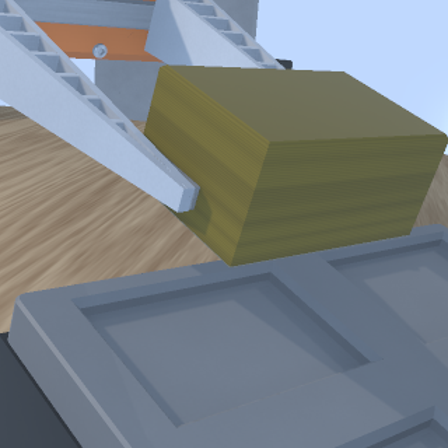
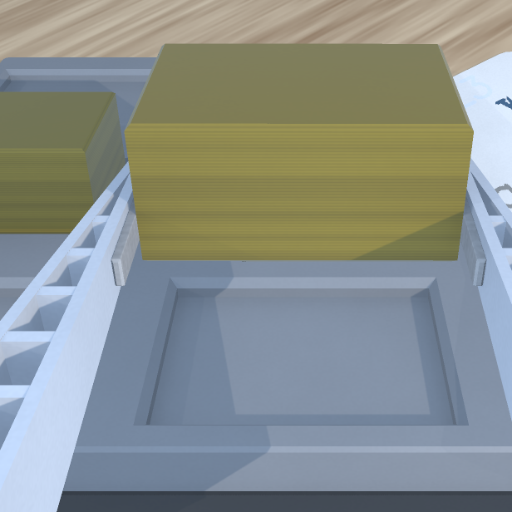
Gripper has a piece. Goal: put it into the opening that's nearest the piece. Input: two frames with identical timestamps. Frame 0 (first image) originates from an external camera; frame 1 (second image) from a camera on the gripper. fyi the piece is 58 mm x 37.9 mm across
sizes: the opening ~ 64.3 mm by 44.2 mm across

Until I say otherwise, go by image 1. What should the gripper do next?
It's lined up and straight, so guide it straight in.

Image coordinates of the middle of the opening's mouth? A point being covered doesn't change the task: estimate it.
[233, 330]

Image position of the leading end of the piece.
[276, 210]

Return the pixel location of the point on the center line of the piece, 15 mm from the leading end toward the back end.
[295, 154]

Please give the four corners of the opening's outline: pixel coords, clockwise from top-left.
[81, 302], [272, 266], [373, 356], [179, 419]

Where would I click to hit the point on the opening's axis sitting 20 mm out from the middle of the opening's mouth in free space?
[255, 266]

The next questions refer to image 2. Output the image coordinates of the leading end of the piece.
[301, 207]

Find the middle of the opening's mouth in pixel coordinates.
[302, 342]

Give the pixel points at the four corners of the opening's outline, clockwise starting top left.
[176, 282], [429, 282], [457, 418], [144, 418]

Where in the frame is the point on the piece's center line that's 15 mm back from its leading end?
[300, 143]

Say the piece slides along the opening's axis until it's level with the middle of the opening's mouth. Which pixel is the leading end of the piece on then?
[302, 340]

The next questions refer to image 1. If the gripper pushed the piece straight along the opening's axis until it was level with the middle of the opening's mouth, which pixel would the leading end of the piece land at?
[235, 332]
